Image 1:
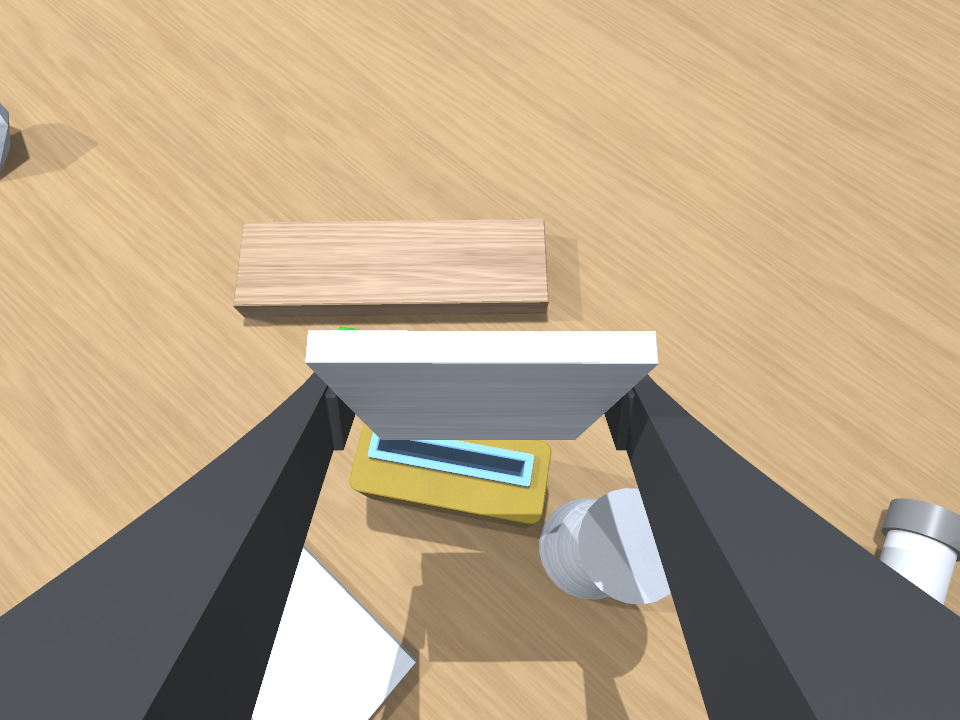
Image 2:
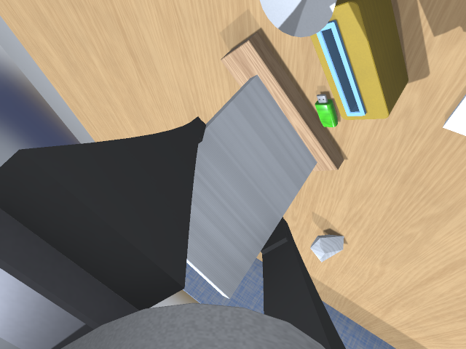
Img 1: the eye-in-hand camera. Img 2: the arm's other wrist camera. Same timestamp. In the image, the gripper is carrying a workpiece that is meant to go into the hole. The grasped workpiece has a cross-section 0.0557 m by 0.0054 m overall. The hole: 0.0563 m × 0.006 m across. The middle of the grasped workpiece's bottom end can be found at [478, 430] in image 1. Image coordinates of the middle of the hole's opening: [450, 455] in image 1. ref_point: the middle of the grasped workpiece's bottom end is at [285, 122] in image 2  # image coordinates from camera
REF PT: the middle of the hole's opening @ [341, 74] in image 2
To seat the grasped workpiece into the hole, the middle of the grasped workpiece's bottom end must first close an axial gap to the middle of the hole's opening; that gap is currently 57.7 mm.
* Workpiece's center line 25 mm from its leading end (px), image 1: [478, 414]
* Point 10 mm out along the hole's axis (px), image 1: [449, 451]
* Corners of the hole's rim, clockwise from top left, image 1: [380, 434], [525, 461], [522, 476], [377, 449]
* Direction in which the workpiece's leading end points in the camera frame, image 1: [-0.01, 0.28, 0.96]
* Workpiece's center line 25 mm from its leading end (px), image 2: [259, 156]
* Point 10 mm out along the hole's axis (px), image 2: [334, 84]
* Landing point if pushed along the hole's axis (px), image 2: [335, 58]
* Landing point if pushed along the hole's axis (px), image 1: [478, 460]
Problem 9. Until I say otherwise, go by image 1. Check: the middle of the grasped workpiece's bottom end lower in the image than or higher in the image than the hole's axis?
Lower
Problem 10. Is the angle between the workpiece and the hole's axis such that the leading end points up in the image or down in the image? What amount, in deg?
2° up
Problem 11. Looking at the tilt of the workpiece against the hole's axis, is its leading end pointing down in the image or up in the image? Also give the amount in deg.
2° up
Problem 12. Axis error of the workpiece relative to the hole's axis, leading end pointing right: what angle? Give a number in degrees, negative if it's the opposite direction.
-1
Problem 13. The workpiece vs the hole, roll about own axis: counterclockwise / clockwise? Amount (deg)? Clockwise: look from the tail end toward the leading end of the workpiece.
10° counterclockwise
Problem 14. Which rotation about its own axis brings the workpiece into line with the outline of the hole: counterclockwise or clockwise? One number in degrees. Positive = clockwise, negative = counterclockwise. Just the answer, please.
+10
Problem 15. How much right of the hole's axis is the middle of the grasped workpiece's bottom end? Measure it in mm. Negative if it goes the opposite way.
+10.5
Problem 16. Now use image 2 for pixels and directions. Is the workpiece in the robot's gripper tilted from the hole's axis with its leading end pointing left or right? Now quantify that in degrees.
0°
